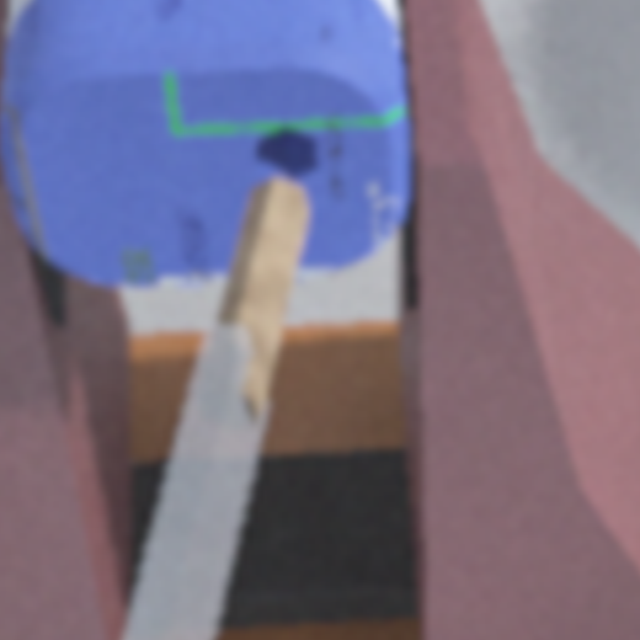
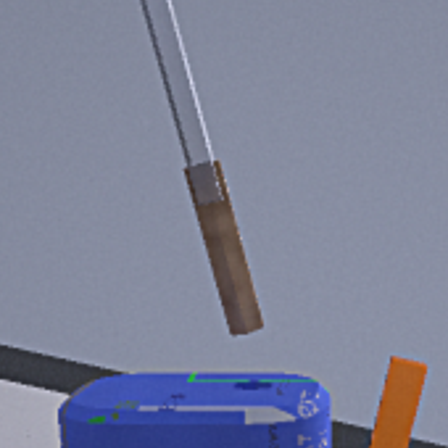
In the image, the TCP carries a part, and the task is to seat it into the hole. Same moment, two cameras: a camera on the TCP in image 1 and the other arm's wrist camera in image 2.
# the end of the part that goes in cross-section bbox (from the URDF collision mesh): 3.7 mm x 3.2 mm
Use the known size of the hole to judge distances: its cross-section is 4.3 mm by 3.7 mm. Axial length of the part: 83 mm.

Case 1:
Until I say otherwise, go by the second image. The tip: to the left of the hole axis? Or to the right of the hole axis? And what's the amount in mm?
0 mm

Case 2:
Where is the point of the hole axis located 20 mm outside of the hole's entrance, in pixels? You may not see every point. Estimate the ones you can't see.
x=245, y=165

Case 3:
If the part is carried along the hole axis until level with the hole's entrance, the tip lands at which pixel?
x=249, y=383

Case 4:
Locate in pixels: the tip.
x=247, y=329

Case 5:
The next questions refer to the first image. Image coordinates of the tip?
x=281, y=198

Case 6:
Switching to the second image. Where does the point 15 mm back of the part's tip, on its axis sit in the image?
x=202, y=168

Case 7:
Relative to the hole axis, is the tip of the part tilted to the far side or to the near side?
Far side

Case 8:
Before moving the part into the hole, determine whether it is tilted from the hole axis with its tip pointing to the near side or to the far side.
Far side

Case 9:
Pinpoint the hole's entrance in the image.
x=252, y=385

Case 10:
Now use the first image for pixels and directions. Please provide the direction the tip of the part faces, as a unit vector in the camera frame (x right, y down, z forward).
[0.15, -0.87, 0.47]

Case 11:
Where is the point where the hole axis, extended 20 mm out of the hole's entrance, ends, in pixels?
x=296, y=393

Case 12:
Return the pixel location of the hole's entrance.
x=287, y=154

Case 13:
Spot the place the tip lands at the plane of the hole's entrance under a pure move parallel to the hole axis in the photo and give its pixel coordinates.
x=279, y=141

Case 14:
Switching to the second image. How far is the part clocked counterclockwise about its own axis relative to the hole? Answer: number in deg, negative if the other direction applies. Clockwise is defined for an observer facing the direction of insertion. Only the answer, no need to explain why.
6.8

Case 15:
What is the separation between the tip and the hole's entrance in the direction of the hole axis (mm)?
5

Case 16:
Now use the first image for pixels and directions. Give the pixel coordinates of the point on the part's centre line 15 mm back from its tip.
x=229, y=402
